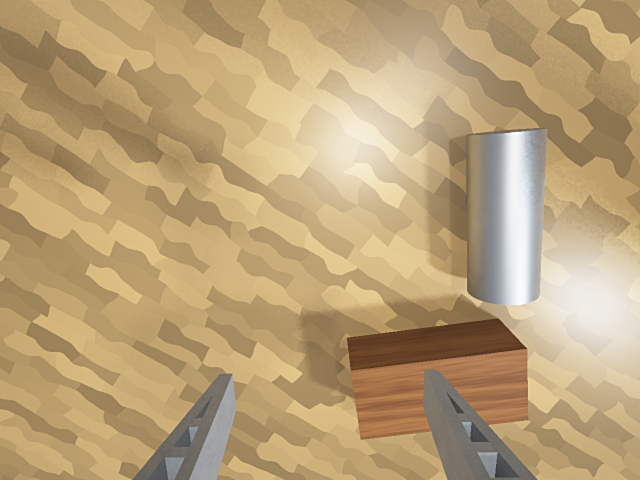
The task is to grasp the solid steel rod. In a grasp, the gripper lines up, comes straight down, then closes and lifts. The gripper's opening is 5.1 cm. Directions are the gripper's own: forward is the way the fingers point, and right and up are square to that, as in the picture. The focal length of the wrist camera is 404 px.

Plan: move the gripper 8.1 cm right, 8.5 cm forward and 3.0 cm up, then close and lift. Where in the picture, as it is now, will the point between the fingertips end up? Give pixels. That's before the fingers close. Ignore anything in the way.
(502, 213)

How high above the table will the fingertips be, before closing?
1.5 cm

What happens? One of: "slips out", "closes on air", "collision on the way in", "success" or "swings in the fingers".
success

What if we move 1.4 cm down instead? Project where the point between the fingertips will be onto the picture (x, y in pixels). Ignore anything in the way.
(329, 435)

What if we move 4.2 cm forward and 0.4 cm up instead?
(325, 310)

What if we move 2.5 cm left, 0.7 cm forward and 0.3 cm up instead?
(241, 367)

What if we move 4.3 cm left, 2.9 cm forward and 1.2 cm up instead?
(197, 306)

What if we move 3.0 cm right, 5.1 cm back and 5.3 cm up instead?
(591, 259)

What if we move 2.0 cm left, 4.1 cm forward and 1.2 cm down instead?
(275, 351)

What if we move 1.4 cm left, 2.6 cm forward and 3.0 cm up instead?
(279, 256)
